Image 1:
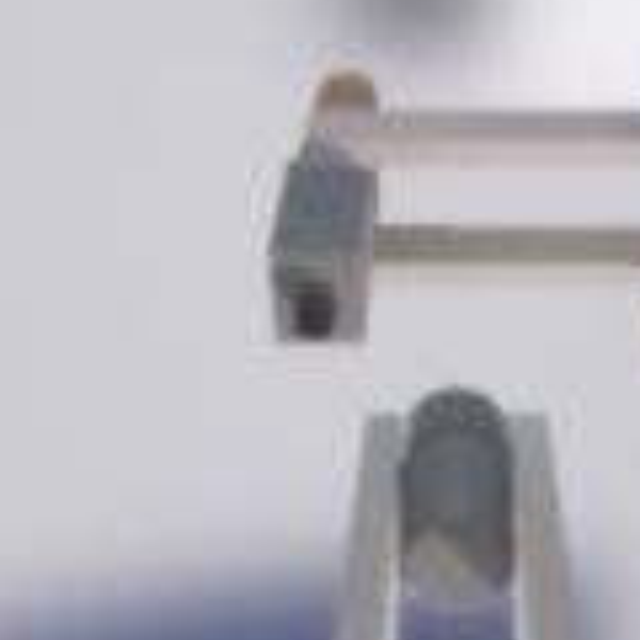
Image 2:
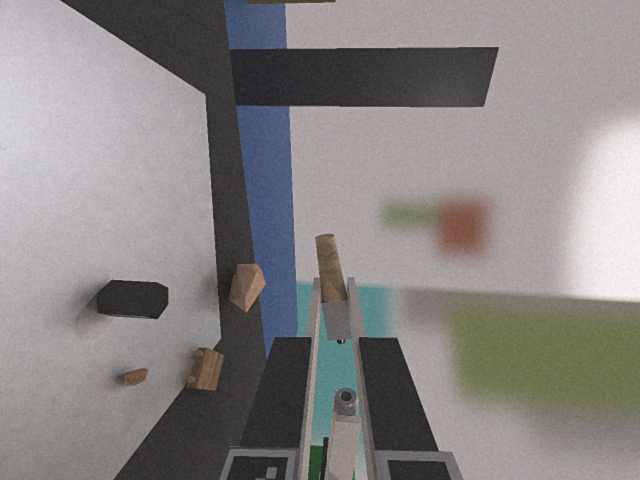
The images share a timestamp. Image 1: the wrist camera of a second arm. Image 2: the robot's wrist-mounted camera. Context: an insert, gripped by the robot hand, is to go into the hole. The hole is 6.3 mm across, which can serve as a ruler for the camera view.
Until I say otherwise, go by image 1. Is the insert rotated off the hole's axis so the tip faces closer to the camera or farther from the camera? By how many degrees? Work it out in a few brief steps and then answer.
Tip at (313, 325)
50 mm back along its center line: (340, 145)
If it were straight, that would be at (342, 167)
The difference has a component of 21.8 px closer to the camera
At about 5.67 px/mm, that's 21.8 / 5.67 = 3.8 mm
Its tail end leans asin(3.8 / 50) = 4° that way, so its tip points farther from the camera
Answer: Farther, 4°
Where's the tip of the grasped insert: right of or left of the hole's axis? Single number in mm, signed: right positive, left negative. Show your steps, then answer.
Tip at (313, 325), hole at (456, 430)
Gap along the axis ≈ 21.9 mm
Pushed straight in, it lands at (295, 422)
Its miss has a component of 161.4 px left
Scale that way ≈ 8.71 px/mm
Offset = 161.4 / 8.71 = 18.5 mm
Answer: -18.5
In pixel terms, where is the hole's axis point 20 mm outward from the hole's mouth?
(456, 339)
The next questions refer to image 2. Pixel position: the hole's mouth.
(346, 395)
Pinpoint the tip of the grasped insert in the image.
(341, 341)
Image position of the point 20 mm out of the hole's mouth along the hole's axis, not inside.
(344, 367)
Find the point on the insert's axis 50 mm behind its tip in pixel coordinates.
(329, 265)
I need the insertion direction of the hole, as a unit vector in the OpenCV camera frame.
[0.08, 0.96, 0.28]
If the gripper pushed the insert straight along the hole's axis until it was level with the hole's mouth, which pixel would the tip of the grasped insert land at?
(343, 370)
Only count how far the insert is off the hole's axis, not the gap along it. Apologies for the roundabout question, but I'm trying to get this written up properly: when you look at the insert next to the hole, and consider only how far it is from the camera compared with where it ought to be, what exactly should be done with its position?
Move it closer to the camera
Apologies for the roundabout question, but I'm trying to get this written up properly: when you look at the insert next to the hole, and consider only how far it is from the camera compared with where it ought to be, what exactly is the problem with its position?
It's too far from the camera
